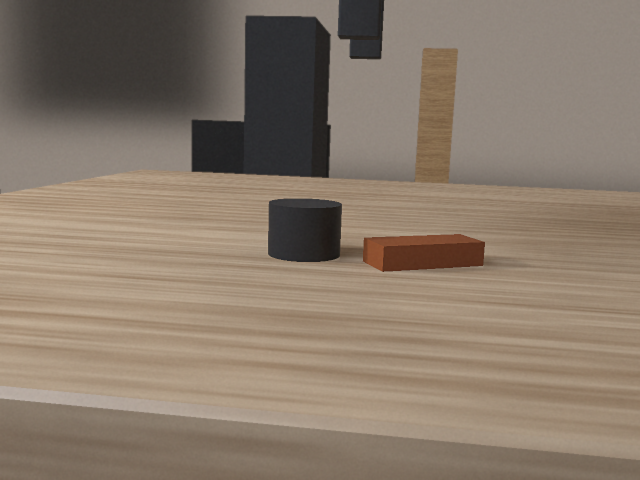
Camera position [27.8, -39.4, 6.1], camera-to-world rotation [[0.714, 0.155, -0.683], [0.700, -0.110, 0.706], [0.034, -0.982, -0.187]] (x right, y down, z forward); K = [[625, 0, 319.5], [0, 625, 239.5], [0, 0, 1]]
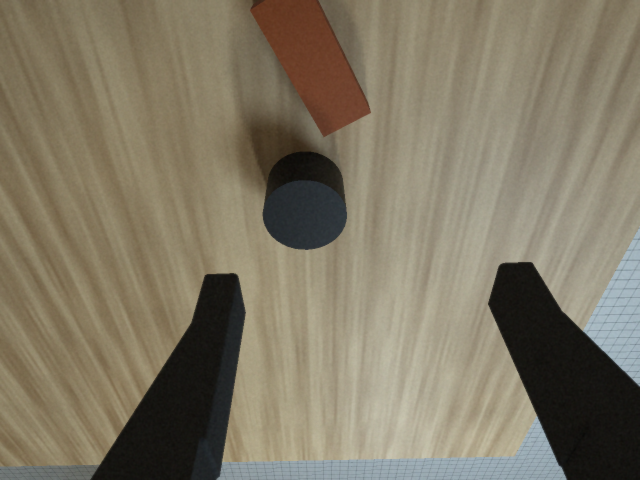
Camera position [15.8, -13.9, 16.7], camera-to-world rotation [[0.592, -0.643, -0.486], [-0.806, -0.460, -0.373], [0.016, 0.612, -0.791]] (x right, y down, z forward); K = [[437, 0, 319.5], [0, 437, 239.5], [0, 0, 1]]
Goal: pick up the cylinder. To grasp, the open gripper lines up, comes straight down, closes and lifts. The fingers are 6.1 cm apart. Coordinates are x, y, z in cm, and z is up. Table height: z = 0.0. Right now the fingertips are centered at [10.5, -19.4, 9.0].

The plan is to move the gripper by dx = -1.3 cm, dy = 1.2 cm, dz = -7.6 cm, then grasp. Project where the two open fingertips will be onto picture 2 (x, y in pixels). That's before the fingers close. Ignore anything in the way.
[223, 162] and [380, 155]

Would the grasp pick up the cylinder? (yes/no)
no

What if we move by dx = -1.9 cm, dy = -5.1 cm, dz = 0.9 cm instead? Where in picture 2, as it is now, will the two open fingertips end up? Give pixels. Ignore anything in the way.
[356, 425] and [566, 418]
